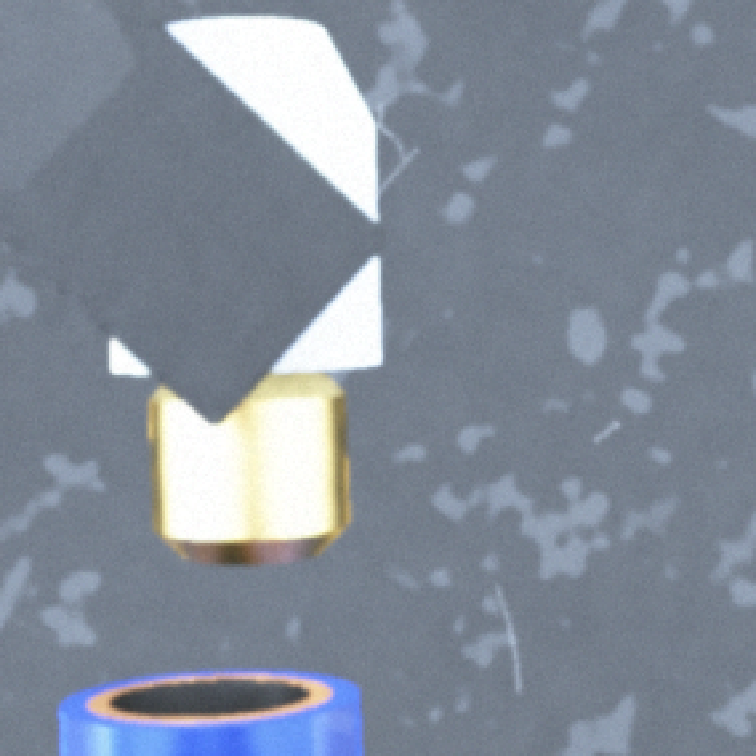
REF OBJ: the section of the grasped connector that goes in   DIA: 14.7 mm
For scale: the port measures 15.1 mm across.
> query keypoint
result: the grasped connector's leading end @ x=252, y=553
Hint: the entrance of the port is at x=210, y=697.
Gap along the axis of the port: 10.5 mm
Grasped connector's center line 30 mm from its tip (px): x=239, y=150
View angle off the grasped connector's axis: 81°
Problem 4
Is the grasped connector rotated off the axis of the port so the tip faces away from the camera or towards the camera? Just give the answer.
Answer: Away
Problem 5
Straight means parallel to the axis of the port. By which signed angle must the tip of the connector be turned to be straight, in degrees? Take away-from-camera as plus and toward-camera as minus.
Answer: -4°
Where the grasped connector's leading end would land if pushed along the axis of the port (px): x=258, y=695
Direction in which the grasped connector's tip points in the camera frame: [0.03, 1.00, 0.02]
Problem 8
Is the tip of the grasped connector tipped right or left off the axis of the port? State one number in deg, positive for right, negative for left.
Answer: 0
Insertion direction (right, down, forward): [0.04, 1.00, -0.04]
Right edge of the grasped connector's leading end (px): x=321, y=551
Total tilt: 4°
